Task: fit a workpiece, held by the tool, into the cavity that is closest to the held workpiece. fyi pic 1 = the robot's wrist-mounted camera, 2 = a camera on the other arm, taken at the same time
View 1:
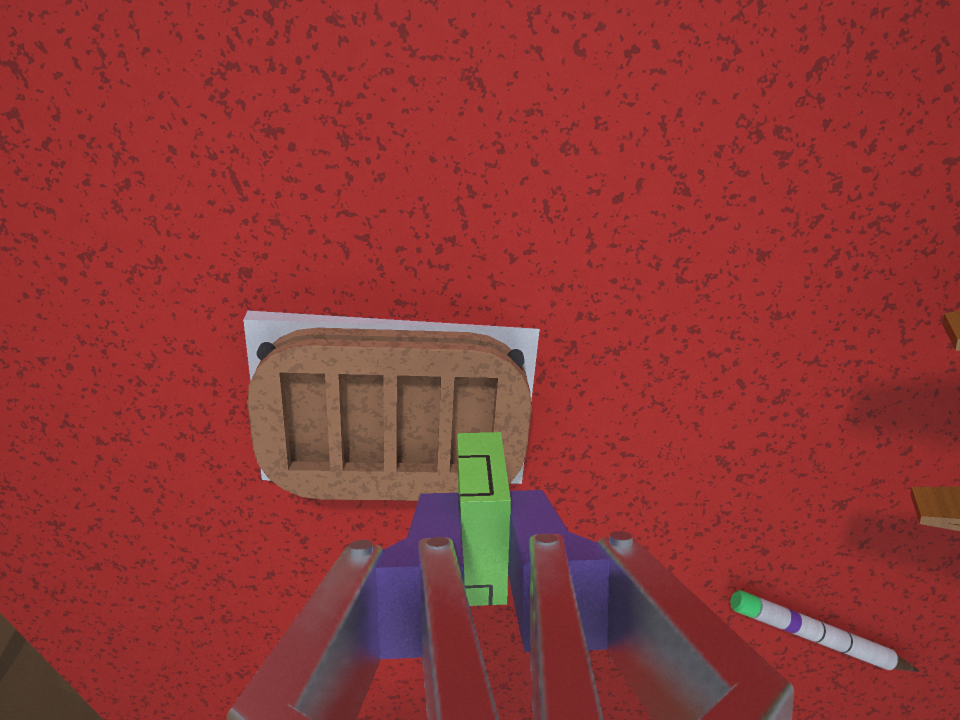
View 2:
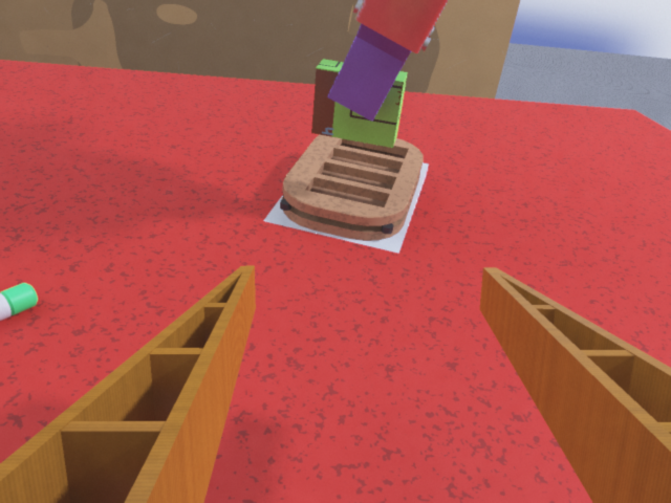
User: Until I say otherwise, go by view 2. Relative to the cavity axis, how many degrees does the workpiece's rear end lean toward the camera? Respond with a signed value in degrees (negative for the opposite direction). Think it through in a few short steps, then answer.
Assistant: If it were straight, the workpiece would be seen about 66° from end-on
It's seen about 66° from end-on
Its rear end leans 66 - 66 = 0°
=> 0
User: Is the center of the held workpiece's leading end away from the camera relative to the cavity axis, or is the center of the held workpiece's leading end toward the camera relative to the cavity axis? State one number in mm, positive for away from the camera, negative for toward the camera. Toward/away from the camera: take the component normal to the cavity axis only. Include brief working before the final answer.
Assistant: View 2: leading end at (354, 135), cavity at (347, 191)
View 1: leading end at (478, 483), cavity at (472, 427)
Let g be the gap along the axis, d the offset away from view 2's camera, and s the offset to the right in view 2
s ≈ -0.2 mm
In view 2 it looks 23.4 mm out along the axis: 0.87 g + 0.49 d = 23.4
In view 1 it looks 0.3 mm across the axis (right is positive): -1.0 d - 0.07 s = 0.3
Solving: g = 27.1 mm, d = -0.3 mm
=> -0.3
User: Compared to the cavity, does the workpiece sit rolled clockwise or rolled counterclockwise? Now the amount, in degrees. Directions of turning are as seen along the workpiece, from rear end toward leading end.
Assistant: Counterclockwise, 3°
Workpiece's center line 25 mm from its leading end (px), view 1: (484, 549)
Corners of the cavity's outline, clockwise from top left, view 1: (454, 376), (498, 377), (489, 473), (449, 472)
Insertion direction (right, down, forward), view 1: [-0.06, -0.48, 0.88]
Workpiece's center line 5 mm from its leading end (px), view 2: (355, 123)
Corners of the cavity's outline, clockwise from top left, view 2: (313, 177), (390, 193), (384, 207), (304, 190)
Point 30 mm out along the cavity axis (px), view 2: (355, 128)
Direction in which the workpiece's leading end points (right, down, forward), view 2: [-0.09, 0.81, 0.58]
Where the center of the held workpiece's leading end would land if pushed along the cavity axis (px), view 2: (347, 192)
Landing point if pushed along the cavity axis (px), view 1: (474, 427)
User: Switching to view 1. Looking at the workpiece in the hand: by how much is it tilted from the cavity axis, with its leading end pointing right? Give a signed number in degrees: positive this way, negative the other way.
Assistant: 0
